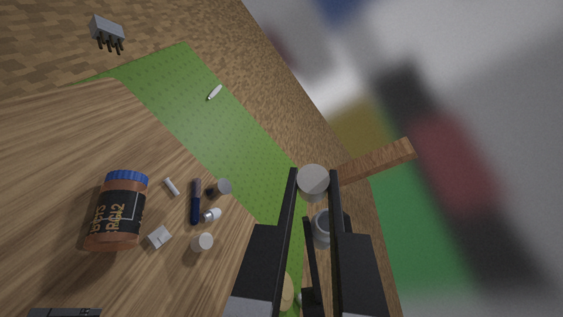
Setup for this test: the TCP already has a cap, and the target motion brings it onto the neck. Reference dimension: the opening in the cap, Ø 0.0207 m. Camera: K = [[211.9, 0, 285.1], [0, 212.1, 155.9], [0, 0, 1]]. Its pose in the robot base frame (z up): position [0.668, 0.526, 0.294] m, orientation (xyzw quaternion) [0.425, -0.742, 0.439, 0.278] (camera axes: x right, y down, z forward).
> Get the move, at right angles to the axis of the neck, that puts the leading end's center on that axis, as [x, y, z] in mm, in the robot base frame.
[-24.6, 13.9, 5.0]
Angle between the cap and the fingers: 58 degrees
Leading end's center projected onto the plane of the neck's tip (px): [312, 189]
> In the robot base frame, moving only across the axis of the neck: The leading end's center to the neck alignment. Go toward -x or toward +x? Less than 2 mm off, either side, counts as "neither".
-x
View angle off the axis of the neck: 13 degrees
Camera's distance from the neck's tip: 17.9 cm
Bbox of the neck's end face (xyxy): [315, 208, 340, 233]
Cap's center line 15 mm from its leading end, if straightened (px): [312, 182]
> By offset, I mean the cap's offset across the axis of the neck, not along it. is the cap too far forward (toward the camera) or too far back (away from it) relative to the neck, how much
too far back, 23.4 mm
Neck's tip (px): [327, 220]
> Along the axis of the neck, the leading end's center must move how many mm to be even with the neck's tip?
Unclear from nearly end-on: about 0 to 11 mm. A side view would settle it.
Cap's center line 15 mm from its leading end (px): [312, 182]
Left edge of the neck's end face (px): [315, 218]
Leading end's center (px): [312, 188]
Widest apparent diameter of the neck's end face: 26 px
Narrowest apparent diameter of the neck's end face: 24 px
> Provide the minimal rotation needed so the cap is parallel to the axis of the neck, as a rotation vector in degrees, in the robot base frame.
[0, 0, 0]
